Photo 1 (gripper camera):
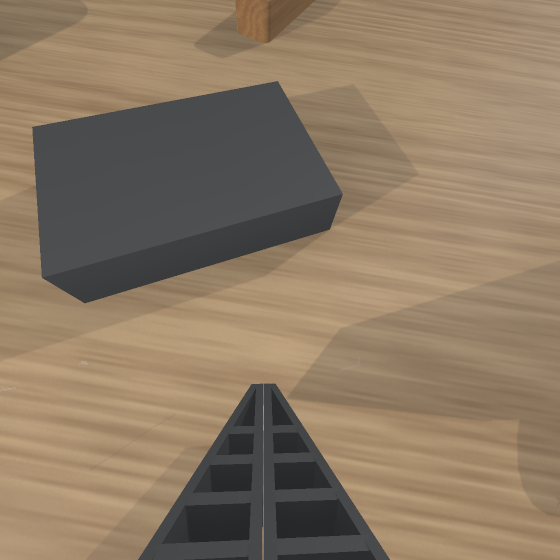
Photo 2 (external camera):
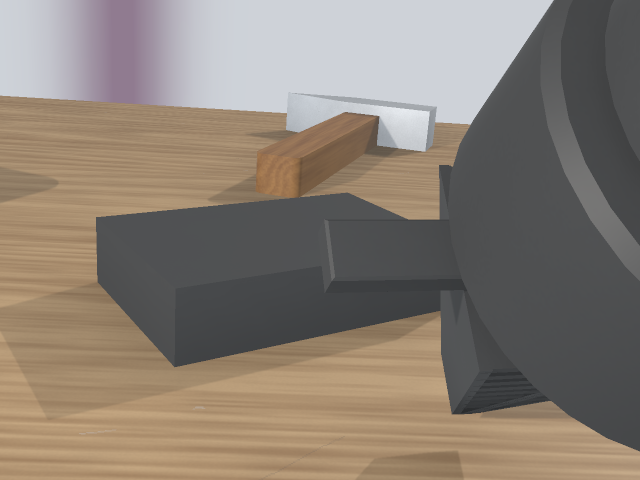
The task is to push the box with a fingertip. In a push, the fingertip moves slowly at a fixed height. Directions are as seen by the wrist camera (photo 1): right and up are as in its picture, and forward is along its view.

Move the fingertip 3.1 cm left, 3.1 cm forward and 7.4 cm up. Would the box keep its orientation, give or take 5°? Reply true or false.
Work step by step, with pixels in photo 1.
The push goes from (263, 403) to (198, 210).
In photo 1, it goes mostly up.
The center of mass is at (190, 181).
The push's line passes through the center of mass.
Pushing up, through the center of mass, slides it with almost no turn.
Answer: true
